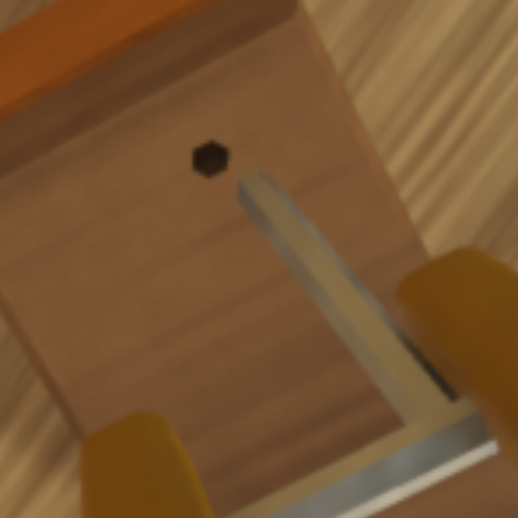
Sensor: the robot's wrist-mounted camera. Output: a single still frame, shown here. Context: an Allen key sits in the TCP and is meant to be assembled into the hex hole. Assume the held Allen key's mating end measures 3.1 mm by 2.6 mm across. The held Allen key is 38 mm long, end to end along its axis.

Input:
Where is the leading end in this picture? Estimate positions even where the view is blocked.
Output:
[254, 188]
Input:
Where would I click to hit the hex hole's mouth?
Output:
[210, 159]
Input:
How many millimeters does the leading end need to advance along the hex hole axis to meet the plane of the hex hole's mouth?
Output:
10.2 mm
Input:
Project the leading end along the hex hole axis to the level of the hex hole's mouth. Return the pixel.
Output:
[223, 147]
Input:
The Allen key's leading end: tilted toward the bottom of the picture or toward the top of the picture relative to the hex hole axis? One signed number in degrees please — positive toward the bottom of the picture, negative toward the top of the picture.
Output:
-1.5
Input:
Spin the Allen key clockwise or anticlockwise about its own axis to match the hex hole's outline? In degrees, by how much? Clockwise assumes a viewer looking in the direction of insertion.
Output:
0.0°
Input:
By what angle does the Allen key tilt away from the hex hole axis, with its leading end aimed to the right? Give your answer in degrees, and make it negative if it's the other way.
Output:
-1.7
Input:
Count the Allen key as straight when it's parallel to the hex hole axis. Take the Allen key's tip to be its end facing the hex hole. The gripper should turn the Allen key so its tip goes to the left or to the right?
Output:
So the tip goes to the right.
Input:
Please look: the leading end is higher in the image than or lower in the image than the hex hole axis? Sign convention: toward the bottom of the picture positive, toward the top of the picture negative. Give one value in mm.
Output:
-1.0
